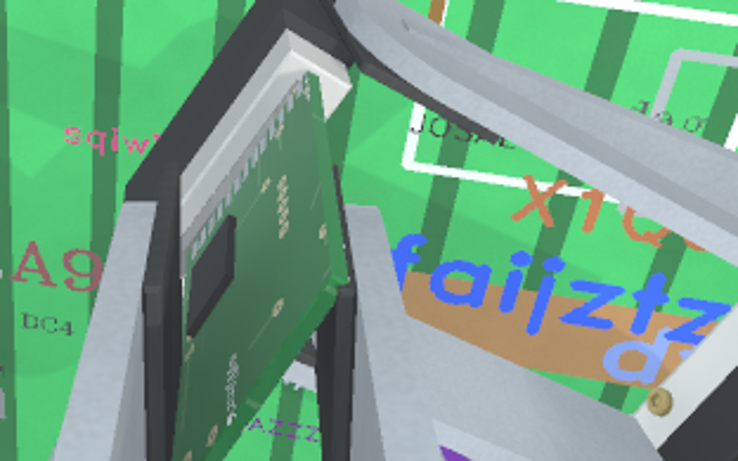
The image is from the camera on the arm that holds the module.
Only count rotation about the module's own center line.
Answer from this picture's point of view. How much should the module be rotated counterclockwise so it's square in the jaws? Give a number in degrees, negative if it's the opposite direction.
+30
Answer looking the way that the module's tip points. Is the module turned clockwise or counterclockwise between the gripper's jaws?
clockwise
